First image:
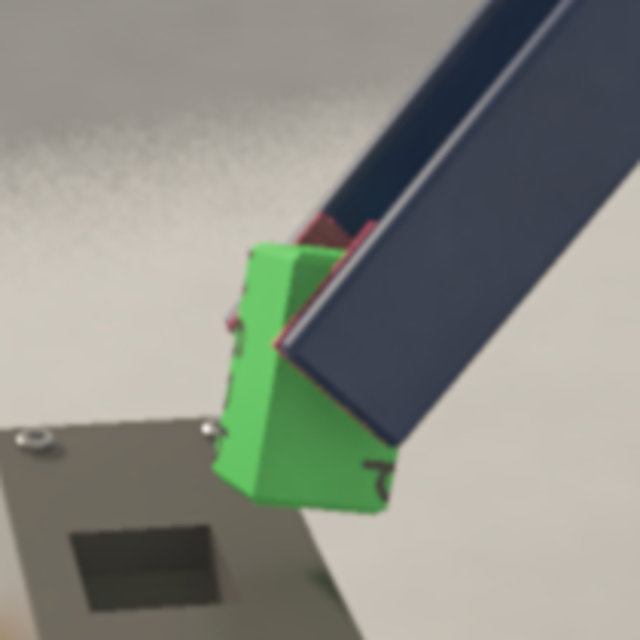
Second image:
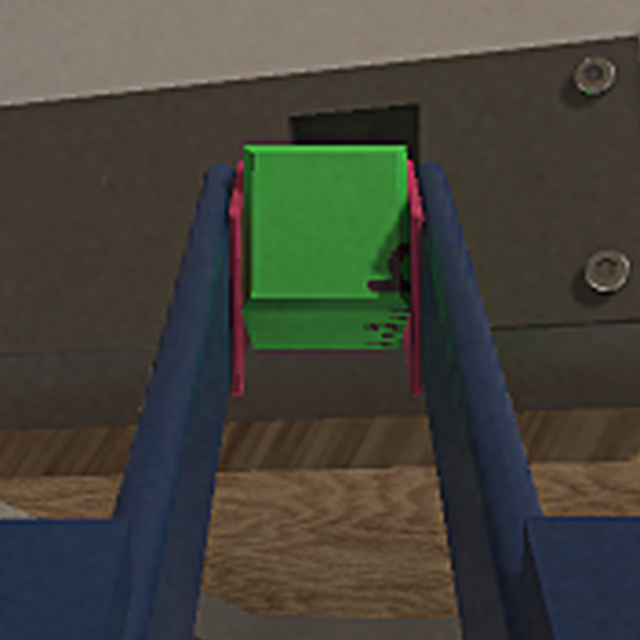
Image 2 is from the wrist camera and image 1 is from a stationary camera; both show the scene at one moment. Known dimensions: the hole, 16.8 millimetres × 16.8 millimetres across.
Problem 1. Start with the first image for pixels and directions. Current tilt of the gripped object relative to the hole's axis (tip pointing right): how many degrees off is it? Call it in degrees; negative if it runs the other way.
-4
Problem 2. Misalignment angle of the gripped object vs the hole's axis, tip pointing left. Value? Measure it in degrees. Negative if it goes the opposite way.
4
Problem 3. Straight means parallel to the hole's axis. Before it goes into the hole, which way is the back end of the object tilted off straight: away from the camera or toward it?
The back end is tilted 20° away from the camera.
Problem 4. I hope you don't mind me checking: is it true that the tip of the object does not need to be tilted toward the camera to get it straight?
Yes
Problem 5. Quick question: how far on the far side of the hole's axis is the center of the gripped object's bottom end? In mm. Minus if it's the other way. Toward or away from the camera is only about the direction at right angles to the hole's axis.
4
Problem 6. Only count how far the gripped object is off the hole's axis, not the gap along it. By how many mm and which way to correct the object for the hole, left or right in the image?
15 mm left
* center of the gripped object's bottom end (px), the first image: [296, 497]
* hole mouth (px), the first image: [152, 567]
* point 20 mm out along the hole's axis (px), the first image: [162, 406]
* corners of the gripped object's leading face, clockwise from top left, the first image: [222, 480], [332, 490], [374, 516], [257, 504]
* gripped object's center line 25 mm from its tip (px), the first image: [337, 267]
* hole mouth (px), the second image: [350, 173]
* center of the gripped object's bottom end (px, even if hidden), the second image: [325, 277]
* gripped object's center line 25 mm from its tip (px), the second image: [325, 227]
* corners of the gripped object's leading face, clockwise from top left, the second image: [265, 217], [385, 217], [388, 340], [263, 340]
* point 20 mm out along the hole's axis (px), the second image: [296, 98]
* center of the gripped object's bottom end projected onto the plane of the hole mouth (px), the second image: [346, 301]
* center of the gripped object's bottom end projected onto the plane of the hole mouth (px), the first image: [289, 557]
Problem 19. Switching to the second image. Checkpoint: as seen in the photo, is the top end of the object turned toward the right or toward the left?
right
